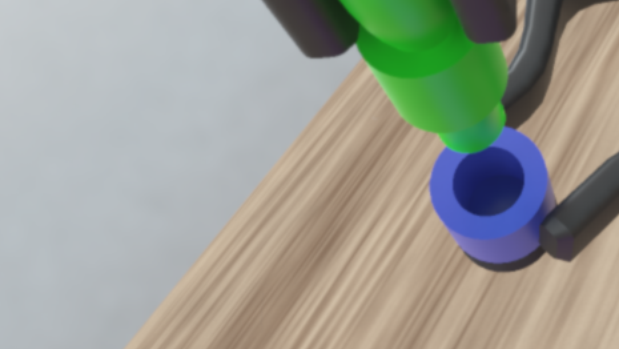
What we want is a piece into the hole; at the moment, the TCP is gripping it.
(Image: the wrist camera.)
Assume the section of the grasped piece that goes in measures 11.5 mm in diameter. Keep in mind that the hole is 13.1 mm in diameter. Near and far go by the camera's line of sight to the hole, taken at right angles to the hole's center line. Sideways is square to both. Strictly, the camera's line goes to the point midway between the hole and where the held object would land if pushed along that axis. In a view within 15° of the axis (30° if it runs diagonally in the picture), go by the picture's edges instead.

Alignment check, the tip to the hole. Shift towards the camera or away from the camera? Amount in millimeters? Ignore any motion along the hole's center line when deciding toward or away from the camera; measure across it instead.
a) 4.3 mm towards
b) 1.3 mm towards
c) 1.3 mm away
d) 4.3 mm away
a

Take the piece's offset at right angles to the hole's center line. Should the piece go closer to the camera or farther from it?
Closer

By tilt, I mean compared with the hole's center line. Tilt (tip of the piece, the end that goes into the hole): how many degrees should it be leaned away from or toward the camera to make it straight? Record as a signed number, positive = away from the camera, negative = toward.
3°

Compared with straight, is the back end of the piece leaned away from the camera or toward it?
Away from the camera

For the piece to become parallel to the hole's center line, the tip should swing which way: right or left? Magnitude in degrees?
left, 1°

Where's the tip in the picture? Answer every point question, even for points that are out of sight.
(471, 122)

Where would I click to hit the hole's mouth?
(488, 180)

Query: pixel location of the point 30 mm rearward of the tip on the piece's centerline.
(427, 36)

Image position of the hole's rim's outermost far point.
(474, 150)

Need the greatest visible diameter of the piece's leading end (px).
67 px

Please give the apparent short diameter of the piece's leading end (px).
58 px

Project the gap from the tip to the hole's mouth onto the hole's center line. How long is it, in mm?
17.5 mm

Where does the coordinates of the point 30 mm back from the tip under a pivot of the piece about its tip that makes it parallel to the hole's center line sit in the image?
(436, 44)

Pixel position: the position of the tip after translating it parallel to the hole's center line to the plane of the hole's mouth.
(487, 156)

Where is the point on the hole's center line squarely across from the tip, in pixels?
(472, 148)
